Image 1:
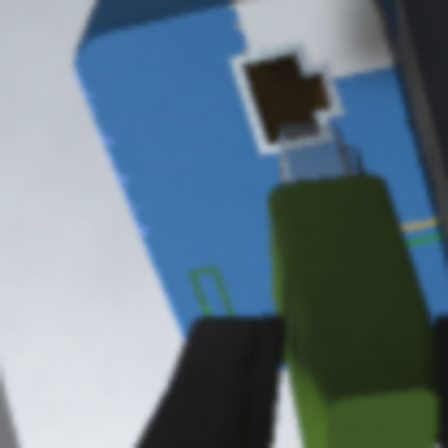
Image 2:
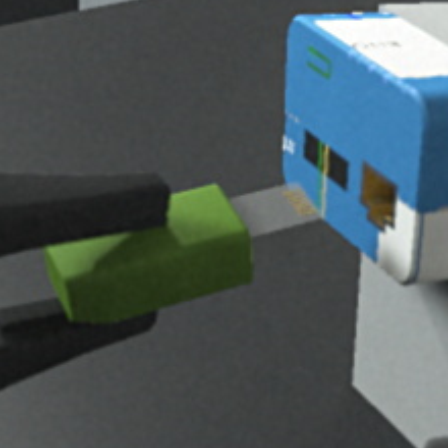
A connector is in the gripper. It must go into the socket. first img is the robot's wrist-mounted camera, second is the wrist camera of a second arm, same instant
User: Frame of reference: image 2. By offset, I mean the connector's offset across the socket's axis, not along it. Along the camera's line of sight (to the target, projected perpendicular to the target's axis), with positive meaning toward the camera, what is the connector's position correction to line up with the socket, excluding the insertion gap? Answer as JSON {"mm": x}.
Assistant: {"mm": 3.7}
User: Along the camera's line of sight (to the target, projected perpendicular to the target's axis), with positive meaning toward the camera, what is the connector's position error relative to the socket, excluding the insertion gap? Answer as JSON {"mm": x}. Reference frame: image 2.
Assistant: {"mm": -3.7}
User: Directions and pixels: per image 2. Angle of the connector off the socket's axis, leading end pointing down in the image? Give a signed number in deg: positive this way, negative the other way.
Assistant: -8
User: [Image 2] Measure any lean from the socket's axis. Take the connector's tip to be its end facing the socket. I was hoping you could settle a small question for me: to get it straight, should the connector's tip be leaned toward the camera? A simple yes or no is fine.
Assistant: No
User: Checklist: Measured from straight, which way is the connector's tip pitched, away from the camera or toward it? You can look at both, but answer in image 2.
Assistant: The tip is pitched 7° toward the camera.
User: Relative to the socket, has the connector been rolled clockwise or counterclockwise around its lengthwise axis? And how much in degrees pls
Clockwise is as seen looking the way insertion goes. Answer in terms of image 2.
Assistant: 14° clockwise
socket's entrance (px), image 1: (281, 99)
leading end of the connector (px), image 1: (309, 166)
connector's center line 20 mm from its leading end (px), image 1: (335, 268)
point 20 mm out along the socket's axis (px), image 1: (271, 189)
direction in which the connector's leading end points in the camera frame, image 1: [-0.18, -0.58, 0.79]
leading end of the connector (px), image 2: (311, 212)
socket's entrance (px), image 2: (378, 194)
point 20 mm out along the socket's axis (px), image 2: (281, 205)
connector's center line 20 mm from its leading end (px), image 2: (209, 240)
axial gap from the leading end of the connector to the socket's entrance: 12.5 mm
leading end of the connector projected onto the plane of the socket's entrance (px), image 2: (370, 205)
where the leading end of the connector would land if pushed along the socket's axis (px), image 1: (313, 111)
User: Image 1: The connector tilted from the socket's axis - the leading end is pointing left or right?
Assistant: left
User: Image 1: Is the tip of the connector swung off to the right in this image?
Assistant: No.
